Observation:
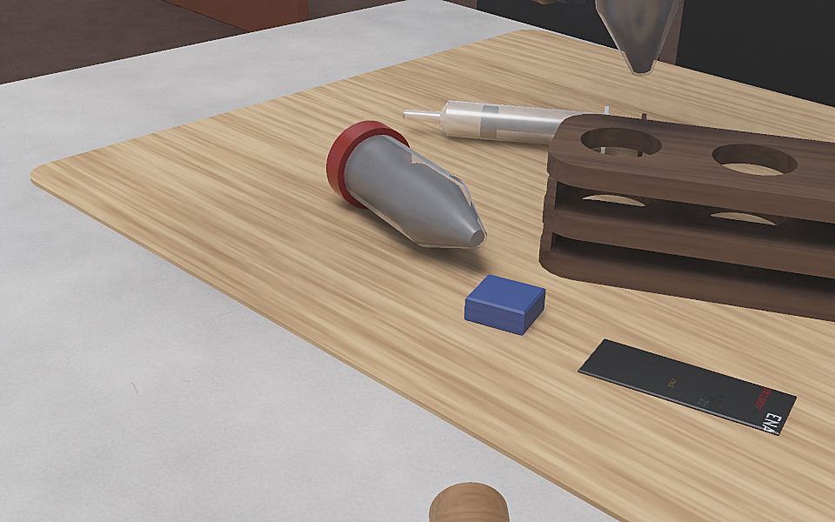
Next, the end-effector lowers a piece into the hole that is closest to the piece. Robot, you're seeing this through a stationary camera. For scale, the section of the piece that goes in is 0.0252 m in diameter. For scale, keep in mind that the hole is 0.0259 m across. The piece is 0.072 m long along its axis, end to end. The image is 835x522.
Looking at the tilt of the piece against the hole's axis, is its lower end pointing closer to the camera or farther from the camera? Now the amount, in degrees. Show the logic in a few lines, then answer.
If it were straight, the piece would be seen about 73° from end-on
It's seen about 66° from end-on
Its tail end leans 73 - 66 = 7° closer to the camera, so its lower end points farther from the camera
Answer: farther, 7 deg

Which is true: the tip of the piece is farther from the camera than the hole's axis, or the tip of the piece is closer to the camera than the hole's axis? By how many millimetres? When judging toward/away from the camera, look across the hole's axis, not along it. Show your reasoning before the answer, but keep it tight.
Lower end at (642,72), hole at (620,141)
Gap along the axis ≈ 22.5 mm
Pushed straight in, it lands at (633,139)
Its miss has a component of 3.6 px farther from the camera
Scale that way ≈ 1.1 px/mm
Offset = 3.6 / 1.1 = 3.3 mm
Answer: farther, 3.3 mm

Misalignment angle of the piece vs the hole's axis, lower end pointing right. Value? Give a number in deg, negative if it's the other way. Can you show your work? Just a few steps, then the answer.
Lower end at (642,72)
20 mm back along its center line: (638,11)
If it were straight, that would be at (650,8)
The difference has a component of 11.1 px left
At about 3.35 px/mm, that's 11.1 / 3.35 = 3.3 mm
Its tail end leans asin(3.3 / 20) = 9° that way, so its lower end points right
Answer: 9
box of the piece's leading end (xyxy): [631, 67, 652, 76]
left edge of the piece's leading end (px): (631,72)
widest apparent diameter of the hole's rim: 82 px
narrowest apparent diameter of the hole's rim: 28 px
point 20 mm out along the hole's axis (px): (628,81)
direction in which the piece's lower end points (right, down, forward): [0.16, 0.83, 0.53]
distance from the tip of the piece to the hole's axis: 5.1 mm
